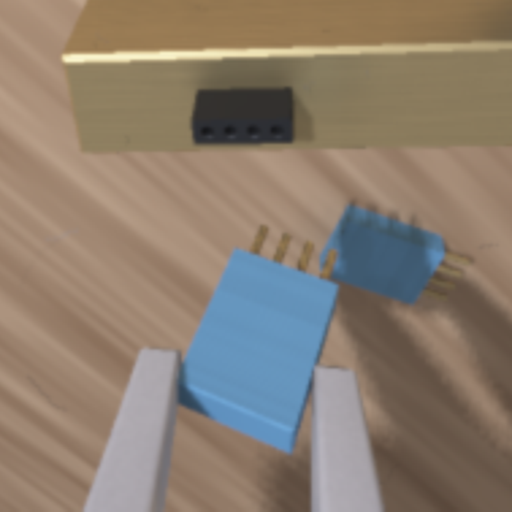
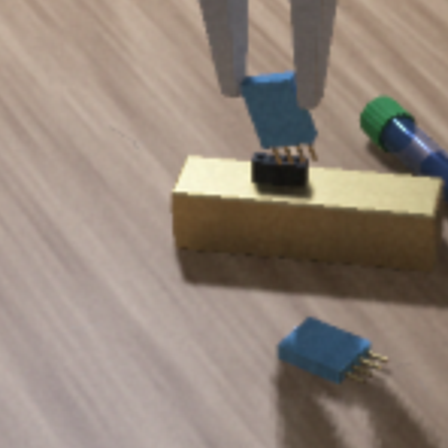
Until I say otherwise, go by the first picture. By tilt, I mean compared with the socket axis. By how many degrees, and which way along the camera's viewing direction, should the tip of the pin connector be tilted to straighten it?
3° away from the camera
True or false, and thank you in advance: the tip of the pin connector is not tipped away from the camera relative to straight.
True
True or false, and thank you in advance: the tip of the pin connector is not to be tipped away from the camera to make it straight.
False
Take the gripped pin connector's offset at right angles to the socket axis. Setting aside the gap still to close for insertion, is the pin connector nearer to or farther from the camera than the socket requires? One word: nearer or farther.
farther
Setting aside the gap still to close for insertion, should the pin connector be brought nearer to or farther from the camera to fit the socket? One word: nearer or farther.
nearer
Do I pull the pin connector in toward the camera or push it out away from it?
Pull it in toward the camera, 11.9 mm.
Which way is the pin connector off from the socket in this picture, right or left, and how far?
Right, 9.1 mm
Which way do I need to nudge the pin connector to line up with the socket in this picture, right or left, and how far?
Left, 9.1 mm
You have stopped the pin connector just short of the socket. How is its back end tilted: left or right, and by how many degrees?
Left, 17°
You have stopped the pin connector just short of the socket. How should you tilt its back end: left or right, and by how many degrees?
Right, 17°
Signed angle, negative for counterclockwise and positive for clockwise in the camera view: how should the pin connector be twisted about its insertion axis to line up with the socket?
-8°
